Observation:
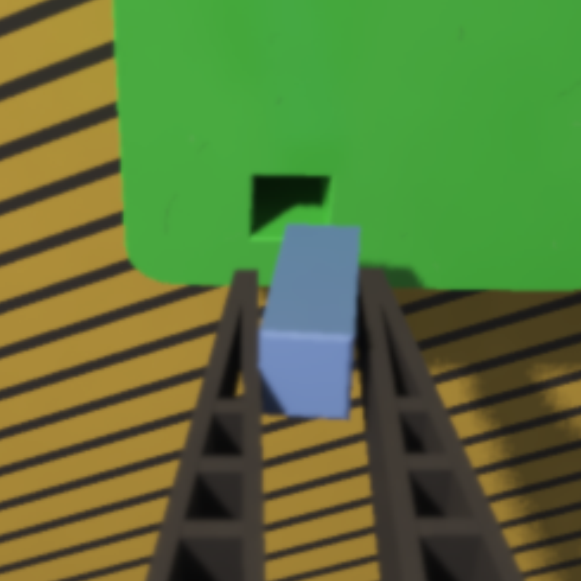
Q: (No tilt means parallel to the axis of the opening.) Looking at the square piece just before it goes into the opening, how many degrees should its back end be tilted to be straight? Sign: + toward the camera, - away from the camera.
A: -20°
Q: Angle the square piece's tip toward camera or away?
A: toward
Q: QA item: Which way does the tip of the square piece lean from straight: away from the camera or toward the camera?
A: The tip leans 20° away from the camera.
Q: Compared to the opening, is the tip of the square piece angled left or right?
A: Right.
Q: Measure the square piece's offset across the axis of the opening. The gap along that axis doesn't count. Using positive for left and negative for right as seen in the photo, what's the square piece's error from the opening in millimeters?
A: -4.6 mm
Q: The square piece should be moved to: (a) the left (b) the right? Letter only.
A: a
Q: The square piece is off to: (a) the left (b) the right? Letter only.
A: b
